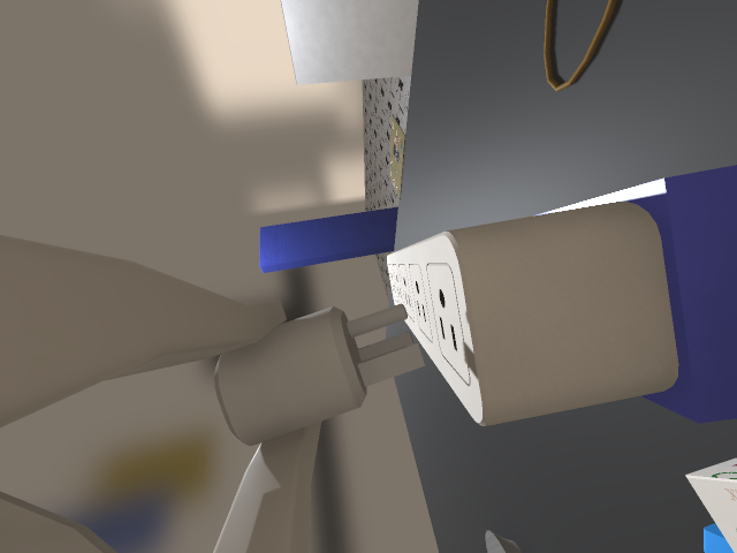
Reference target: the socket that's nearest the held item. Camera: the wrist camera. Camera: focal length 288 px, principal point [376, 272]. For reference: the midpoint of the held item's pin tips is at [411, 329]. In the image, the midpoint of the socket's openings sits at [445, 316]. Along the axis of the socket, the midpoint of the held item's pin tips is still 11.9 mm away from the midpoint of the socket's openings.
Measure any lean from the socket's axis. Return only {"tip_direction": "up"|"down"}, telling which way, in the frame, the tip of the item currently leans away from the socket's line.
{"tip_direction": "up"}

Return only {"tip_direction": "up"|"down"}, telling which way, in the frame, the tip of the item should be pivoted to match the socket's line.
{"tip_direction": "down"}

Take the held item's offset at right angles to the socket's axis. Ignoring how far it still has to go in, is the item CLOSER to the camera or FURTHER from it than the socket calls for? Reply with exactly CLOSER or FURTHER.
CLOSER

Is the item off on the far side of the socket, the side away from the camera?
No

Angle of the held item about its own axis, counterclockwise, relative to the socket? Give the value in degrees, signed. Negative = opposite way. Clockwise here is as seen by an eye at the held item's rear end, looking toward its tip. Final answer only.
0

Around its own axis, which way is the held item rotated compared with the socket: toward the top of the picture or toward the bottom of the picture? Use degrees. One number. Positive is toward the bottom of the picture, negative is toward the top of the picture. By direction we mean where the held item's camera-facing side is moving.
0

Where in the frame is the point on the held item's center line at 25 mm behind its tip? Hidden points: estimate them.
[329, 358]

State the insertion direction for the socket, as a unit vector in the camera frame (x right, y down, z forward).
[0.98, -0.17, 0.03]

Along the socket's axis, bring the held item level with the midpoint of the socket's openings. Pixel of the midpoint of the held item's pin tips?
[452, 322]

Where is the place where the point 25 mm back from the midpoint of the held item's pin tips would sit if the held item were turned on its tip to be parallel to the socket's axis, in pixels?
[326, 345]
